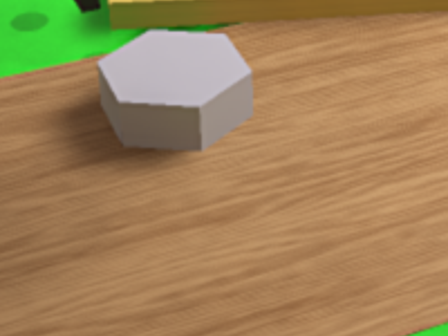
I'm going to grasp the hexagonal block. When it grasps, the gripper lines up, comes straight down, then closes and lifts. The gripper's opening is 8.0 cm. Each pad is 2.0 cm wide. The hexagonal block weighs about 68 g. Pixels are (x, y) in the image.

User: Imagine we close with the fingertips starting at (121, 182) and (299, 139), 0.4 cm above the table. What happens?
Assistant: The fingers miss it, and close on air.
